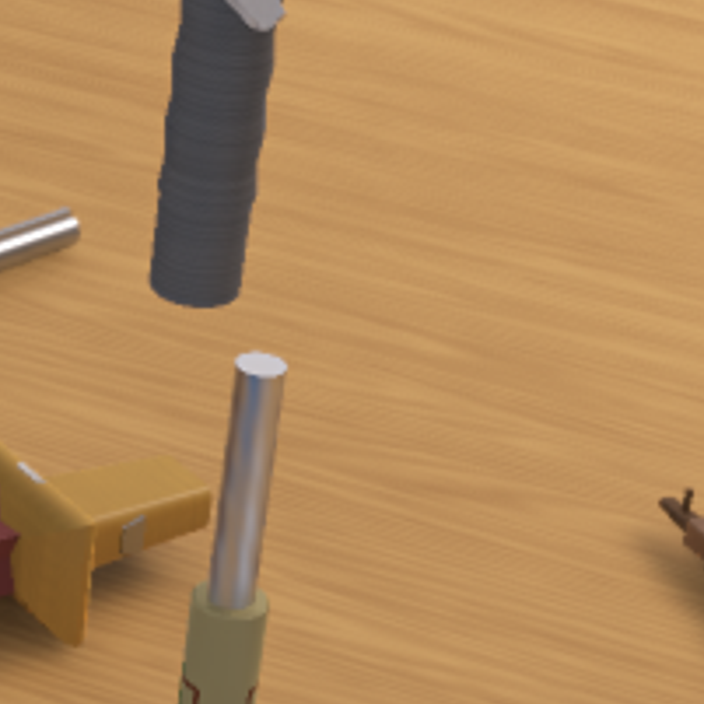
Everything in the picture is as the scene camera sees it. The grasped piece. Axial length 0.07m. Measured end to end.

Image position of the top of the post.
(261, 364)
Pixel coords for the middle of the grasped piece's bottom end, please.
(194, 287)
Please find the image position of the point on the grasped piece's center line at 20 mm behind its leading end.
(208, 179)
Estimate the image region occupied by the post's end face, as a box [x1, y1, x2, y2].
[235, 352, 287, 376]
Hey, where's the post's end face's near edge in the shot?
(260, 376)
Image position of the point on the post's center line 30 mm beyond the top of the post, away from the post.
(282, 202)
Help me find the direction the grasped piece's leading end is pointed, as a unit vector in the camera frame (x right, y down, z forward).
[-0.12, 0.89, 0.44]
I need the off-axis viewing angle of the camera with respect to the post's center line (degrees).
64
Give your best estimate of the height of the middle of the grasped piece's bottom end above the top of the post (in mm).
13.3
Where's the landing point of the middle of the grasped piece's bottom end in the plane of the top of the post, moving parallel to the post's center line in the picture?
(186, 358)
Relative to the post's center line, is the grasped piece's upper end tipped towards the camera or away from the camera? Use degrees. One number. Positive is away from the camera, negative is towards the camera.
-2
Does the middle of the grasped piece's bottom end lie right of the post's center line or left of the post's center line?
left
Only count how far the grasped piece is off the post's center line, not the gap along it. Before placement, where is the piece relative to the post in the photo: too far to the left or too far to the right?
It's too far to the left.
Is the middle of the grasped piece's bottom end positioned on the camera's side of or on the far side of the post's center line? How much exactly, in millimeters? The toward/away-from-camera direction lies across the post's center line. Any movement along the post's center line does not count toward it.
1.2 mm to the camera's side
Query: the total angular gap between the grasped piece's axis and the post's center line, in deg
2
